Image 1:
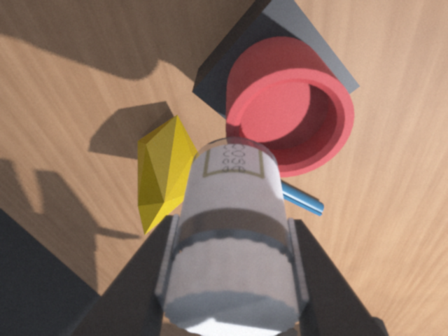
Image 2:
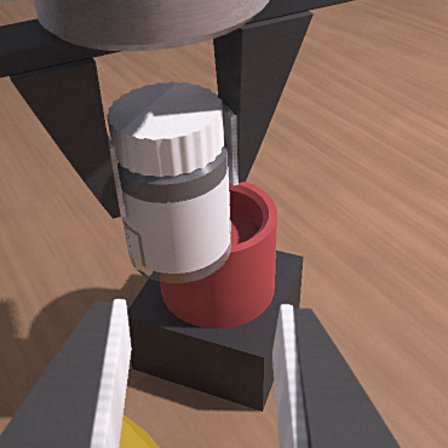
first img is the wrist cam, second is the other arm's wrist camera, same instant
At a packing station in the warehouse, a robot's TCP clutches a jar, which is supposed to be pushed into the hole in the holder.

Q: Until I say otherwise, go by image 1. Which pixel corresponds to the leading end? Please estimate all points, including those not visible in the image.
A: [234, 169]
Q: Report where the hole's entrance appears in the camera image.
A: [288, 131]
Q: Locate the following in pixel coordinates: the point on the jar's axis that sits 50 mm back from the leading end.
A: [230, 299]
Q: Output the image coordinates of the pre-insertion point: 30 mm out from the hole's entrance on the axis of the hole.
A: [306, 191]
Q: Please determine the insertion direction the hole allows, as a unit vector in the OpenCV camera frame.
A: [0.02, -0.66, 0.76]
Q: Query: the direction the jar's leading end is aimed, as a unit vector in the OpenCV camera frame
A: [0.05, -0.67, 0.74]
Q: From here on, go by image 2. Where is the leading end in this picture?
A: [180, 250]
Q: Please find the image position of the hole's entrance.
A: [214, 212]
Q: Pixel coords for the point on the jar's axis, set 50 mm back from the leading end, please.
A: [165, 122]
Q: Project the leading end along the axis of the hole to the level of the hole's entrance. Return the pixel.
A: [180, 254]
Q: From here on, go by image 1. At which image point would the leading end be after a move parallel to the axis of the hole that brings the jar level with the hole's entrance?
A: [234, 166]
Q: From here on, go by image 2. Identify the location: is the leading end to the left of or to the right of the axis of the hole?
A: left
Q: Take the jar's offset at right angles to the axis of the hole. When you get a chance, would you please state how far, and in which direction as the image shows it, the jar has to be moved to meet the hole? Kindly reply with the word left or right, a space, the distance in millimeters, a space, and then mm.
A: right 13.0 mm
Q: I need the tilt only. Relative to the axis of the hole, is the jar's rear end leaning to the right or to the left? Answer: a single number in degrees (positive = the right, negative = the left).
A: -1
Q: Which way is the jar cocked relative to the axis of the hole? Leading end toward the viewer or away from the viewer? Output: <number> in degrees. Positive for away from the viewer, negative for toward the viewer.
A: +1
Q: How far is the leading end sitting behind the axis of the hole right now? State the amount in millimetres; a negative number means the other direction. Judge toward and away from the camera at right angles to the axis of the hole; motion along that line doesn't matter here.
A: -22.1
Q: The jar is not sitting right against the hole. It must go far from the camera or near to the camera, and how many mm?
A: Far from the camera, by 22.1 mm.
